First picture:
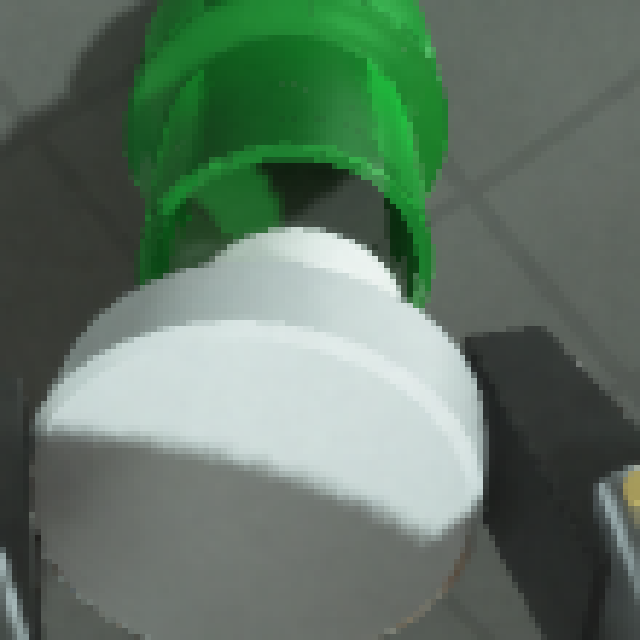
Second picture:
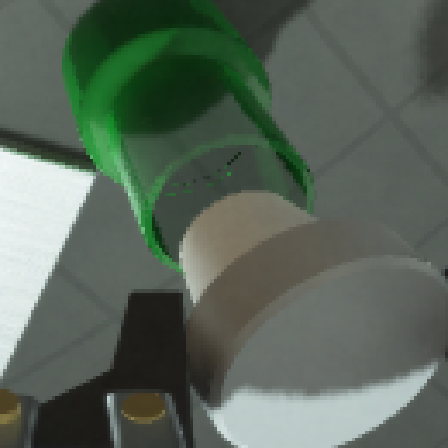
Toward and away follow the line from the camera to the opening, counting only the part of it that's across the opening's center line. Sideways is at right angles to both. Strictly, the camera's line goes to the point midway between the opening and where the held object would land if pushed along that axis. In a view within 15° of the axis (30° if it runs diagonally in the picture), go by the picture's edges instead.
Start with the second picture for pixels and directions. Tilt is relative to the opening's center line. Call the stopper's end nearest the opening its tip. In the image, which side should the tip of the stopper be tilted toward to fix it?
Right
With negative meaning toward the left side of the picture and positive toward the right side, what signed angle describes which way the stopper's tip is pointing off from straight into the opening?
-6°
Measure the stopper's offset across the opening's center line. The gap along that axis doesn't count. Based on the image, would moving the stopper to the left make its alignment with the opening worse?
Yes
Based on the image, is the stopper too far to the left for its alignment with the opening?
Yes
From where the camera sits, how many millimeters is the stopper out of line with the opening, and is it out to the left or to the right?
1.0 mm, to the left
